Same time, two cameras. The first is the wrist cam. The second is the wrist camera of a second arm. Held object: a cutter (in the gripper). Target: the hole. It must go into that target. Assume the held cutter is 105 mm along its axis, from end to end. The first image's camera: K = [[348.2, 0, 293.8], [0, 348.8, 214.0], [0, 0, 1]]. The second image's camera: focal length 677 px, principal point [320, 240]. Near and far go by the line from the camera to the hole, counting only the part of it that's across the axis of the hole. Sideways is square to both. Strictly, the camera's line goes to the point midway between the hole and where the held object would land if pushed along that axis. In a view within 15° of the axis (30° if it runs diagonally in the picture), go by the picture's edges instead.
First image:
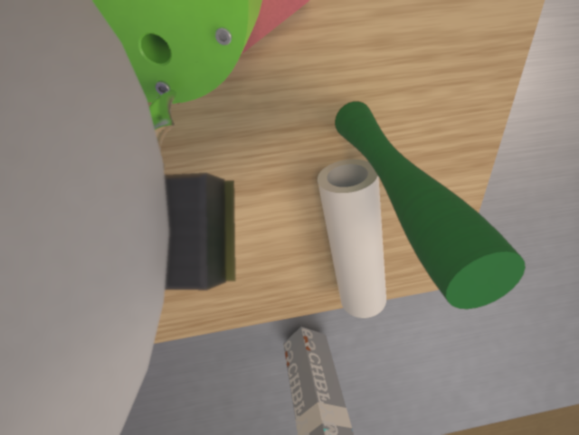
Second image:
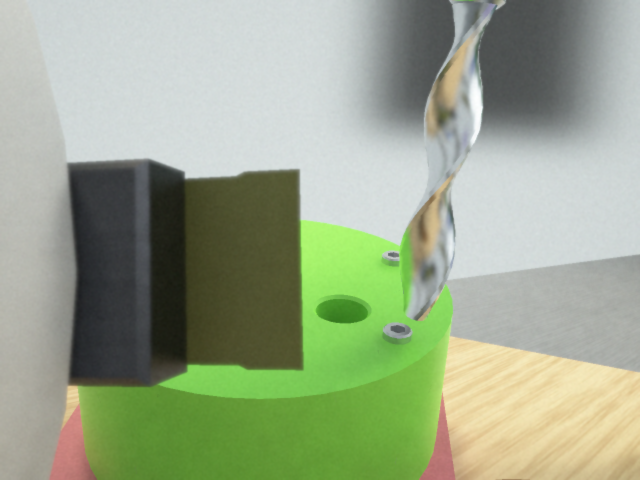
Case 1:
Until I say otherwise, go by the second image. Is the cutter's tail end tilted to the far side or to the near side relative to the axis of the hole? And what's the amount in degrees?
12 degrees to the far side

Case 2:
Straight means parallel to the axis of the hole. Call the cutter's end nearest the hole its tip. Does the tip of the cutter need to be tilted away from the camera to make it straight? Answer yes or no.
yes

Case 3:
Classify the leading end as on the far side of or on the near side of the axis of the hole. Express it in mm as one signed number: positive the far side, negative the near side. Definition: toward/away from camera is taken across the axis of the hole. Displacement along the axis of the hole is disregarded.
-8

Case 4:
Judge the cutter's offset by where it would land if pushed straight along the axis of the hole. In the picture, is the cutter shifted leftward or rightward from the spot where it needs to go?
It's shifted rightward.

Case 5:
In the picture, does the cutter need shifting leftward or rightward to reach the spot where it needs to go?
It needs shifting leftward.

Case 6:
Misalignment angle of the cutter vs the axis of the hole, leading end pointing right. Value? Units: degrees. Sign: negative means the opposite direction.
-5

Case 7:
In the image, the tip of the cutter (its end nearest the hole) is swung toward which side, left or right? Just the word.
left

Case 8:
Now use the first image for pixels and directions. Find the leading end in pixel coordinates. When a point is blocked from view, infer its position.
[166, 98]

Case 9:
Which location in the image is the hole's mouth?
[155, 49]

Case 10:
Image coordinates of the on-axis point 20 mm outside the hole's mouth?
[133, 75]

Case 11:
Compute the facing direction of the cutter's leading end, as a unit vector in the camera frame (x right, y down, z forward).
[-0.12, -0.71, 0.70]

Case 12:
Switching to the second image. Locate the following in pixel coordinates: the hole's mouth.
[342, 308]

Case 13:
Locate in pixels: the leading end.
[415, 312]

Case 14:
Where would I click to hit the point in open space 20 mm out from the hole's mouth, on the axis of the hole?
[347, 220]

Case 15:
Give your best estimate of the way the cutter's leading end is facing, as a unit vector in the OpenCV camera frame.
[-0.15, 0.97, 0.20]

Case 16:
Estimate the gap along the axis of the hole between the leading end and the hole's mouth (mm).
5

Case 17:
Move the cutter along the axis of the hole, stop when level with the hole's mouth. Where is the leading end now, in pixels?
[412, 335]

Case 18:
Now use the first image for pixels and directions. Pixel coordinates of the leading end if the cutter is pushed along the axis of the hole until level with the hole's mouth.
[170, 92]
